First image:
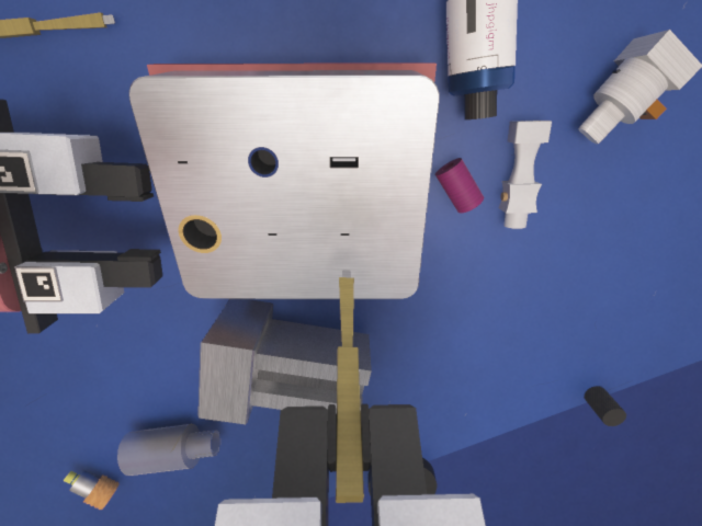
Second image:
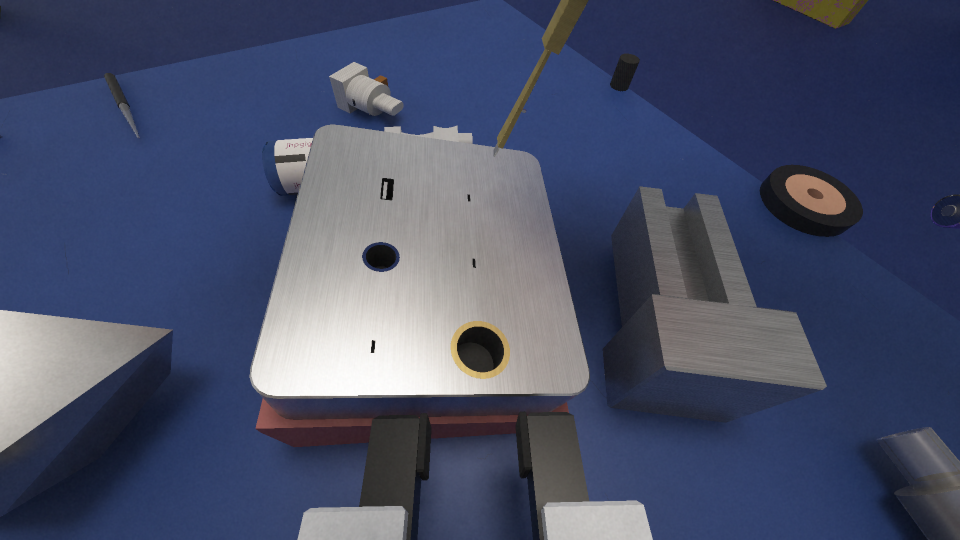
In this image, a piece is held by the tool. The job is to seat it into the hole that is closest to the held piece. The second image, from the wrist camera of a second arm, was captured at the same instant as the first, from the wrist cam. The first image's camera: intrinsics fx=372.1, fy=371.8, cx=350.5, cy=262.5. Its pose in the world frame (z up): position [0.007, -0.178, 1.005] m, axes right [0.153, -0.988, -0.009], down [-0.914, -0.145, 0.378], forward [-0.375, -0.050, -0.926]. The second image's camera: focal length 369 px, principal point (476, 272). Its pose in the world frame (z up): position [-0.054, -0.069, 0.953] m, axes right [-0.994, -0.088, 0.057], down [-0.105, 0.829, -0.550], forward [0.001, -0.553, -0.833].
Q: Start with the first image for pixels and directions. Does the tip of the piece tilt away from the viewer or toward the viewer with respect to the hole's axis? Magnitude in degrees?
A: Toward, 10 deg
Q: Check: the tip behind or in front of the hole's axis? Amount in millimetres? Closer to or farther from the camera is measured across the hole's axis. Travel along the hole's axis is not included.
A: Behind, 5.1 mm
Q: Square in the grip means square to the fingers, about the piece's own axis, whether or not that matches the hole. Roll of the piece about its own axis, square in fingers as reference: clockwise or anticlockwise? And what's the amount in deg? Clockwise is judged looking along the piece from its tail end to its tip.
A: Can't tell exactly from this view: somewhere between 17 deg clockwise and 16 deg anticlockwise. A closer look or another angle would help.
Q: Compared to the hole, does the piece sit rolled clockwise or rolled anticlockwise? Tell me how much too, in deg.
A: Hard to tell from this view: probably between 15 deg clockwise and 18 deg anticlockwise. I'd look again from closer, or from another side.
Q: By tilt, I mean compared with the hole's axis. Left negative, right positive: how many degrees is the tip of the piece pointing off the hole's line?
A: -2°
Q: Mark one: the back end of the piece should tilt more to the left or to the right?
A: left
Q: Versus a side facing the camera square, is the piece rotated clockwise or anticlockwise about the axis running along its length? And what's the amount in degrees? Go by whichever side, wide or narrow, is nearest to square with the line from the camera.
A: Hard to tell from this view: somewhere between 25 deg clockwise and 12 deg anticlockwise. A closer look or another angle would help.
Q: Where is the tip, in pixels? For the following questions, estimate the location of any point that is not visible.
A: (346, 270)
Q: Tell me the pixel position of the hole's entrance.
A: (345, 234)
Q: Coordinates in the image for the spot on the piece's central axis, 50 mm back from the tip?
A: (347, 375)
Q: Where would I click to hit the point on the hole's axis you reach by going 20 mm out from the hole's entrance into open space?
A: (344, 256)
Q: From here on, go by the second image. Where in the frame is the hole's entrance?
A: (468, 197)
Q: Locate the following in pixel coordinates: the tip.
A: (494, 154)
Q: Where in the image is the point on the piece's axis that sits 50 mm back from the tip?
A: (567, 13)
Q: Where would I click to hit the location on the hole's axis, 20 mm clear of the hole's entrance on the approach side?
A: (479, 161)
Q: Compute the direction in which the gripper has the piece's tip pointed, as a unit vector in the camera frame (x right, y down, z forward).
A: [-0.38, 0.55, 0.75]
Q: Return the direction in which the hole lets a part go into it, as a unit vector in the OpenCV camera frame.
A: [-0.22, 0.55, 0.81]
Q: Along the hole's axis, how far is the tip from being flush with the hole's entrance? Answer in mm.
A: 23.4 mm
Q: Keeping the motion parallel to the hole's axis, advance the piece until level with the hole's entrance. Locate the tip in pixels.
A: (480, 197)
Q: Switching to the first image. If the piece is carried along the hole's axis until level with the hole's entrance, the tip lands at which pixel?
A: (347, 244)
